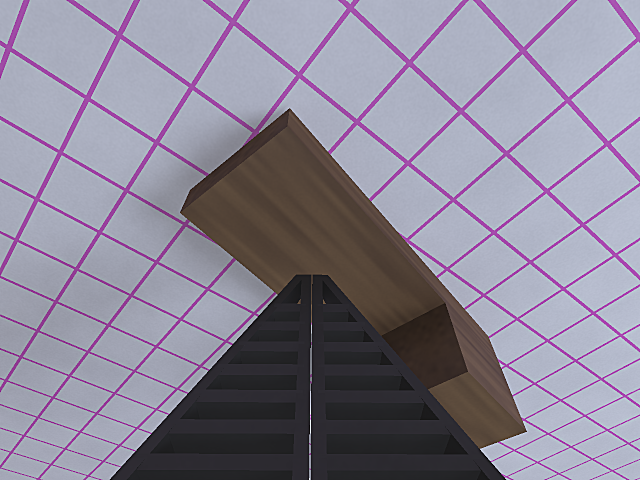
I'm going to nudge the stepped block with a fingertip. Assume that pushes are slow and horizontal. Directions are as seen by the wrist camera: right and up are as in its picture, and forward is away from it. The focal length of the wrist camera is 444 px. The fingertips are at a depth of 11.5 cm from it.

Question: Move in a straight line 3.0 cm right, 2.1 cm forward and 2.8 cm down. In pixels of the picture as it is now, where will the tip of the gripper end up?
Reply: (409, 367)

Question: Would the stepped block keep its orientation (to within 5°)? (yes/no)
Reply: yes

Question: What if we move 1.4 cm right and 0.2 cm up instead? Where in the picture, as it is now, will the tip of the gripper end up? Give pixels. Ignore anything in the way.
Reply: (364, 275)

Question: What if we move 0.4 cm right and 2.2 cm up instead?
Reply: (326, 197)
